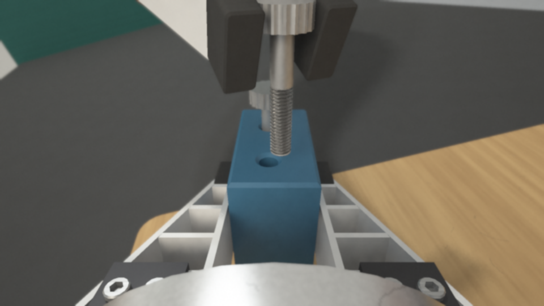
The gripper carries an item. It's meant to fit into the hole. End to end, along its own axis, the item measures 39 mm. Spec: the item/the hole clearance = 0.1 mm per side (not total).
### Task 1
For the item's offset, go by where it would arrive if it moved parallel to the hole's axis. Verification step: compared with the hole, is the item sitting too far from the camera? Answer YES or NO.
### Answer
NO
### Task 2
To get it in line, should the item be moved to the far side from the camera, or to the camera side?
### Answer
To the far side from the camera, 8.0 mm.
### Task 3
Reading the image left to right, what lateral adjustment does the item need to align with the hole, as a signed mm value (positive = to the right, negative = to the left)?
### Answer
-3.6 mm
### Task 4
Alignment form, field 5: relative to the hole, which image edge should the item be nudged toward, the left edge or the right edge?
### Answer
Left edge
